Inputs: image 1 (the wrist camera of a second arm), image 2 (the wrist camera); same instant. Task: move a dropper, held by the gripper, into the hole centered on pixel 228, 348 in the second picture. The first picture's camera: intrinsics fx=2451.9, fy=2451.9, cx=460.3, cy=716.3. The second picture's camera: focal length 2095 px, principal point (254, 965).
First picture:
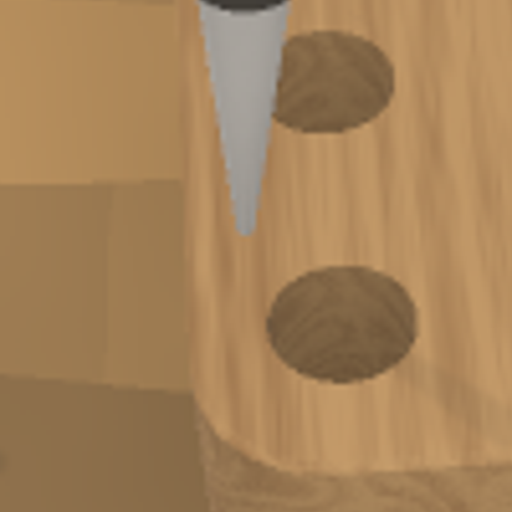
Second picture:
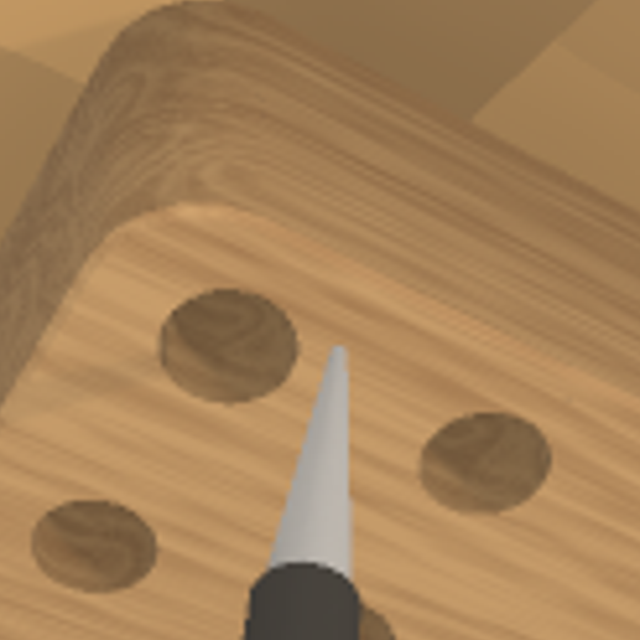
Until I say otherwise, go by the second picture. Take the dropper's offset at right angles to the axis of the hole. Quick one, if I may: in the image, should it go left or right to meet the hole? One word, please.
left
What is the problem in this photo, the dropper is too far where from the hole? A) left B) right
B
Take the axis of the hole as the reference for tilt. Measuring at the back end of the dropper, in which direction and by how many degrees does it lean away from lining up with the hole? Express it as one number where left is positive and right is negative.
+6°
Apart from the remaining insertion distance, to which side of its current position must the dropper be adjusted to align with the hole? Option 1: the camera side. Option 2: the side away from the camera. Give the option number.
2
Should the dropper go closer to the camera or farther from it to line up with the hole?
Farther
